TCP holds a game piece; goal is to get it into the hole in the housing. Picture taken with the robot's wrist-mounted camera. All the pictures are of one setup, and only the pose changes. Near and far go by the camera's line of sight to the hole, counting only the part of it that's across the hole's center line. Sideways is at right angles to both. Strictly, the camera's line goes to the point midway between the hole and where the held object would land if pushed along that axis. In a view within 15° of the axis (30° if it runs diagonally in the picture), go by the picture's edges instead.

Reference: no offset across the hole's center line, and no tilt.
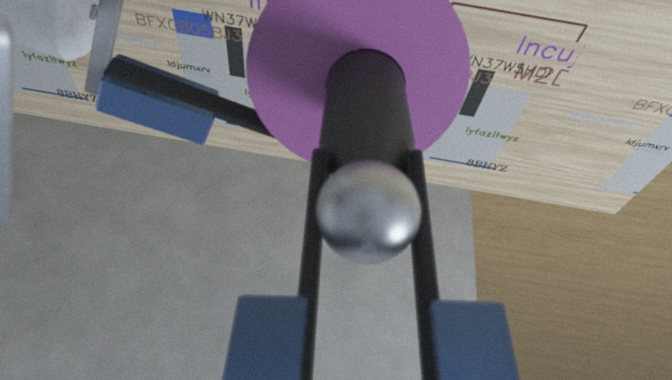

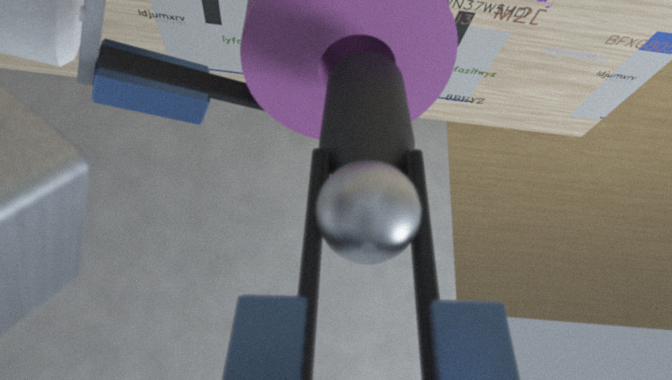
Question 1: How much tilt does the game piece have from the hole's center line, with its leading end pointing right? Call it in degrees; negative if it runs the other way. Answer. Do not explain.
2.9
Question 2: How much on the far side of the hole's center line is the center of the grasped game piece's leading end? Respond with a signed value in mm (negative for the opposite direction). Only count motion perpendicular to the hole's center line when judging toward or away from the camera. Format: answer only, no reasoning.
0.7
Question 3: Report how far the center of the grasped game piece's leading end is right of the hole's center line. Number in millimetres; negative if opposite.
2.0
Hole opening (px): (357, 69)
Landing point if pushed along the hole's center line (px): (362, 70)
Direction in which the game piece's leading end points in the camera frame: [0.04, -0.61, 0.79]

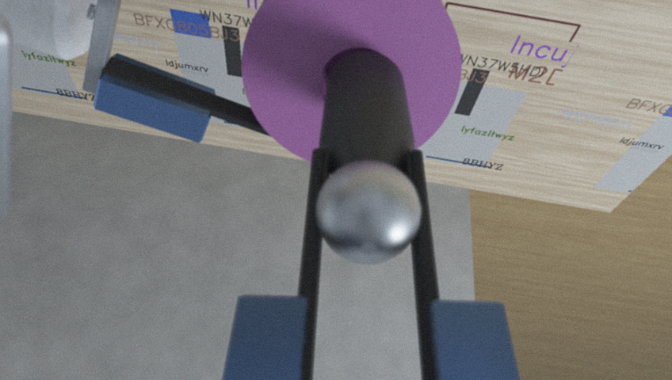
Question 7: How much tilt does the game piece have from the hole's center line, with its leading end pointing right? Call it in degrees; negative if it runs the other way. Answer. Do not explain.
0.0
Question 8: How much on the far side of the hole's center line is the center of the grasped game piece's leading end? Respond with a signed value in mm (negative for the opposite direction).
-0.7
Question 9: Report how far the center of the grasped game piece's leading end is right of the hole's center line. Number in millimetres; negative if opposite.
2.4
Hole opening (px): (358, 86)
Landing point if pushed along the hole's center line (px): (365, 84)
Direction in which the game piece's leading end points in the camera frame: [0.04, -0.61, 0.79]

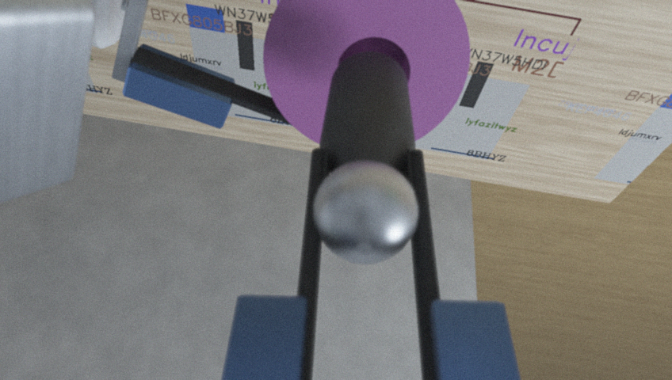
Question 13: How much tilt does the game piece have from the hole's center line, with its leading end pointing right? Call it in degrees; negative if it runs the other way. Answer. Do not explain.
1.5
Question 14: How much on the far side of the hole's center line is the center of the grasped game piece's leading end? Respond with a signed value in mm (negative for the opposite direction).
-1.8
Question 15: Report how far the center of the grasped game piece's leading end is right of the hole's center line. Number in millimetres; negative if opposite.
-1.8
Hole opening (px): (373, 73)
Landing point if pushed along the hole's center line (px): (368, 69)
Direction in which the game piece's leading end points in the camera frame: [0.07, -0.61, 0.79]

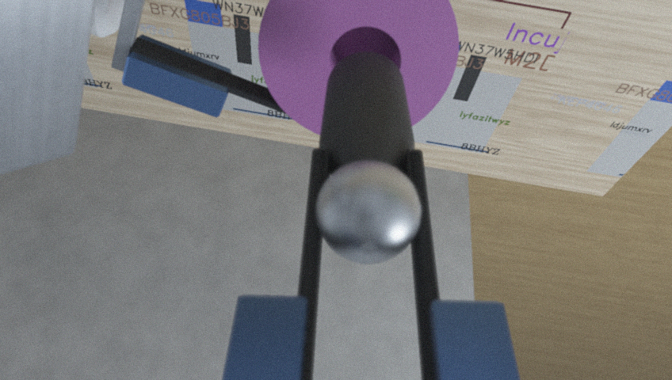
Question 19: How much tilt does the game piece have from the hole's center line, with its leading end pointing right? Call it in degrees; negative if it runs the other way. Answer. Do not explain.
0.0
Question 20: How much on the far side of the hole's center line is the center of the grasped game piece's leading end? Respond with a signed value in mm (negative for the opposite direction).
-0.2
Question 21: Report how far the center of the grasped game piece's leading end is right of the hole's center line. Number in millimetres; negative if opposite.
-0.1
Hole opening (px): (365, 62)
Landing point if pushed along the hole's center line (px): (364, 62)
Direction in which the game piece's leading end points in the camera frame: [0.04, -0.61, 0.79]

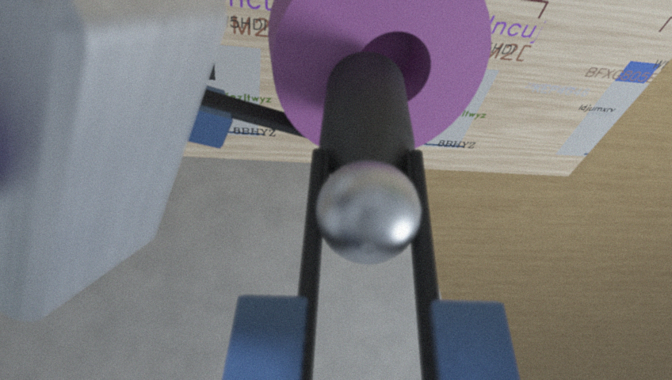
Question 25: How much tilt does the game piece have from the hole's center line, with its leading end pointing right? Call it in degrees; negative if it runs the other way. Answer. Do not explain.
10.2
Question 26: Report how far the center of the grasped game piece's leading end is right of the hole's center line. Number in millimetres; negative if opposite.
-11.3
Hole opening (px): (392, 71)
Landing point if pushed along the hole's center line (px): (363, 85)
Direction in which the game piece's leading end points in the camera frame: [0.04, -0.61, 0.79]

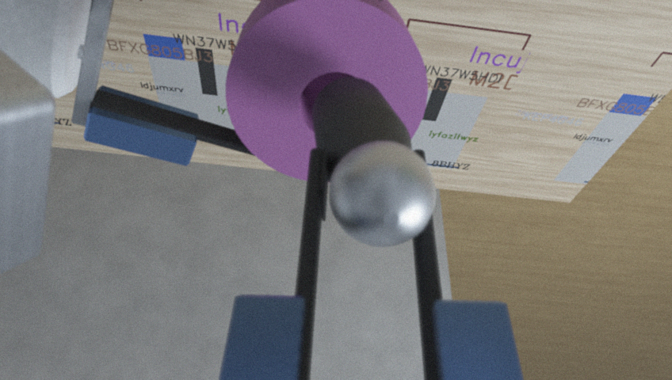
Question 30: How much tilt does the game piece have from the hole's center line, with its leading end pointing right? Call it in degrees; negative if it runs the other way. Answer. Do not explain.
-3.7
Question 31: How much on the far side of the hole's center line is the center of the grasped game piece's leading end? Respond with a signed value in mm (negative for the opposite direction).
-2.9
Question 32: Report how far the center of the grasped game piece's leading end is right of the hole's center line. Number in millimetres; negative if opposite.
4.9
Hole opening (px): (335, 106)
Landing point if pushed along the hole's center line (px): (347, 98)
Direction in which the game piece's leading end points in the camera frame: [-0.08, -0.42, 0.90]
